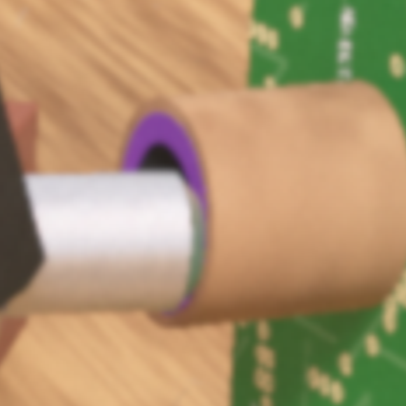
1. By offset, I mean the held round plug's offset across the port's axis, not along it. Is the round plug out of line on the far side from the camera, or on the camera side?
On the camera side, 11.0 mm.
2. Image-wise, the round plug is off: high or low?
Low
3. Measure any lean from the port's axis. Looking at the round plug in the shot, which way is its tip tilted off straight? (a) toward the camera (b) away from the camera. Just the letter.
a
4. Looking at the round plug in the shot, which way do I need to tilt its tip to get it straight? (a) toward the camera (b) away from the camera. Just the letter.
b
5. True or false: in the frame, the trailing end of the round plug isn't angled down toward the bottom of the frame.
True
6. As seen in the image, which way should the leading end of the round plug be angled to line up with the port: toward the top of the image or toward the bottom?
top
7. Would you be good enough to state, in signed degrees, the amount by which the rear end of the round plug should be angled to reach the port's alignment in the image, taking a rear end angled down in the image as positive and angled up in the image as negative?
+4°
